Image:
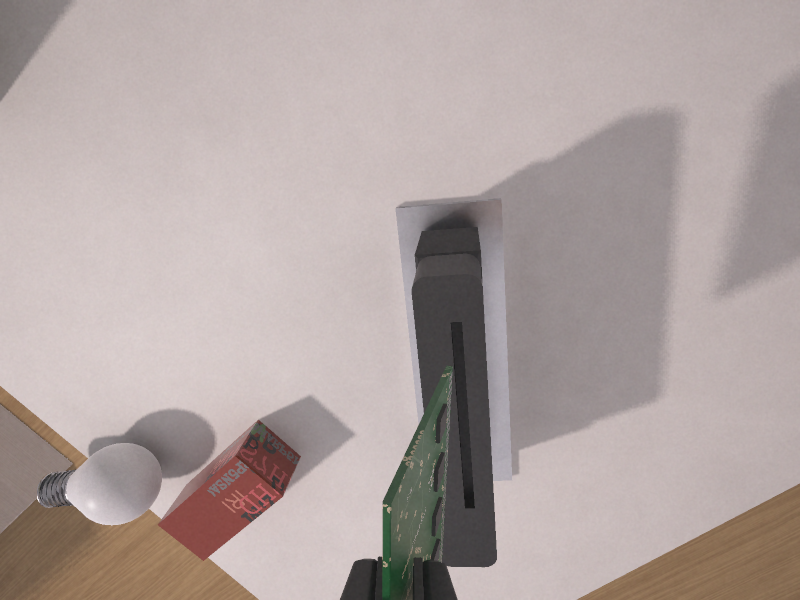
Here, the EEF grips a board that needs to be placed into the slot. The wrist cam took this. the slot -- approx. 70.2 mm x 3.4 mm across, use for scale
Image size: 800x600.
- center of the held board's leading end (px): x=444, y=475
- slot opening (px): x=463, y=421
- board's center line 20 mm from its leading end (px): x=425, y=528
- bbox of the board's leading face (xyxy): [436, 369, 452, 565]
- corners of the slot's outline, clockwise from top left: x=450, y=322, x=462, y=321, x=474, y=508, x=464, y=508
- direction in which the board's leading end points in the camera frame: [0.29, -0.35, 0.89]
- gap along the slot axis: 27.9 mm
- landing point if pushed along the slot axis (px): x=446, y=418
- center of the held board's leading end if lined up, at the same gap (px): x=464, y=479
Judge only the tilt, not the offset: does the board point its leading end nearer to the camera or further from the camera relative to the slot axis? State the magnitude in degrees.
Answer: 0 degrees
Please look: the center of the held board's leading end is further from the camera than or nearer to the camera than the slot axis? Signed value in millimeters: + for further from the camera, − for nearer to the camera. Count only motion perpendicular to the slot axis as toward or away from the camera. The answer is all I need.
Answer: -0.9
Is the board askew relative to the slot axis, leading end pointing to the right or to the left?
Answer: right
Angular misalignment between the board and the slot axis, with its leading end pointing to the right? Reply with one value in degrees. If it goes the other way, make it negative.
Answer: 11
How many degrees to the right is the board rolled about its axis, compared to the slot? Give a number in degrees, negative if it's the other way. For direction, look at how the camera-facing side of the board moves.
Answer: 7
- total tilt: 11 degrees
